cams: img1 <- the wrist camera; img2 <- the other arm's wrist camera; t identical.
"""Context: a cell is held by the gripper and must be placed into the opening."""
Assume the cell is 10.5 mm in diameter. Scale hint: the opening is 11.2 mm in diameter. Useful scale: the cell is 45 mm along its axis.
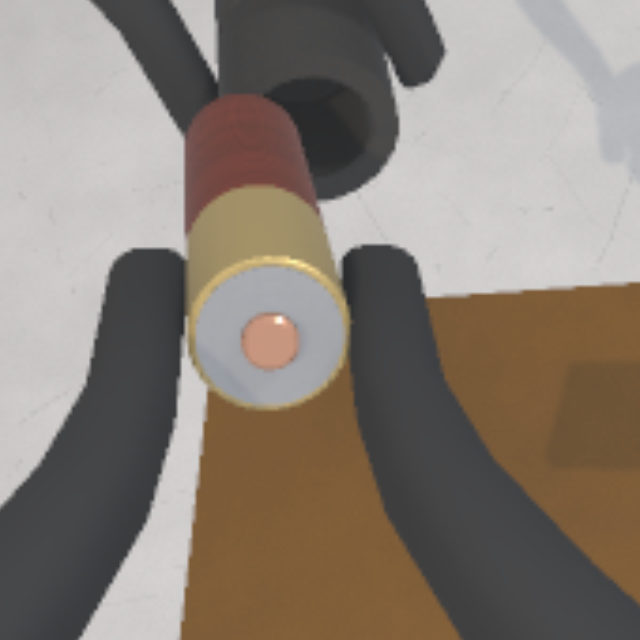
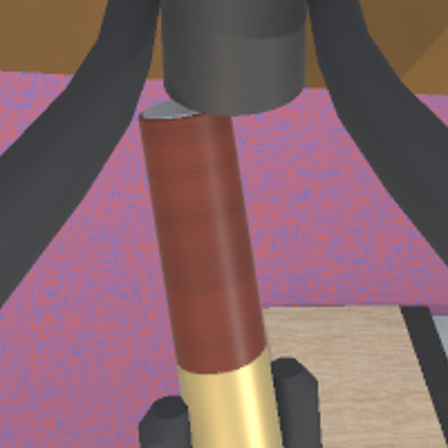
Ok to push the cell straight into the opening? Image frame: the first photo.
No. Swing the cell's rear end 2° left and 19° away from the camera, pivoting on its tip. Shift the cell 6.3 mm right. Then slide it straight in.
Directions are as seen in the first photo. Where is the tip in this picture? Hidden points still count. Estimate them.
(242, 148)
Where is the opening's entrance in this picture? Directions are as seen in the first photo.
(310, 131)
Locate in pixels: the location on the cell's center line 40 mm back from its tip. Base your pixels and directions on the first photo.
(266, 313)
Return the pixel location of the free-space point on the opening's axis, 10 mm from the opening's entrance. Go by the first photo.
(318, 196)
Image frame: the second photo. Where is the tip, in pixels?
(183, 105)
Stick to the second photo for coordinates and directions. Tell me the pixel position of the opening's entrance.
(234, 79)
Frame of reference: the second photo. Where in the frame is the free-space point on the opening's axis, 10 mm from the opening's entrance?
(235, 154)
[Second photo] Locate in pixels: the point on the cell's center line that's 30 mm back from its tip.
(223, 363)
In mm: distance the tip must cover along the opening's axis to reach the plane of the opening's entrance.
2.0 mm
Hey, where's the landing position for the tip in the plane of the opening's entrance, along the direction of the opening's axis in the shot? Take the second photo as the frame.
(182, 89)
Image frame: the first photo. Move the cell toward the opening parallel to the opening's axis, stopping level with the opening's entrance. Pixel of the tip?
(241, 136)
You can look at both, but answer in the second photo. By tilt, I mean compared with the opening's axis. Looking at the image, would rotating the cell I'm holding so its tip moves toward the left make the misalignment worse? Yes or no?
Yes
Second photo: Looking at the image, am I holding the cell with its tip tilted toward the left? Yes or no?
Yes
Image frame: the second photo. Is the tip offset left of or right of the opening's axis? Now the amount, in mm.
Left, 6.0 mm
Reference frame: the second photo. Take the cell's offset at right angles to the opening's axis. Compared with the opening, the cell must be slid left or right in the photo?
Right
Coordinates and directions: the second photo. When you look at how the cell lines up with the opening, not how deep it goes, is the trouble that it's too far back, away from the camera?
No
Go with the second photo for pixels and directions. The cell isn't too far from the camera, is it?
No, it isn't.
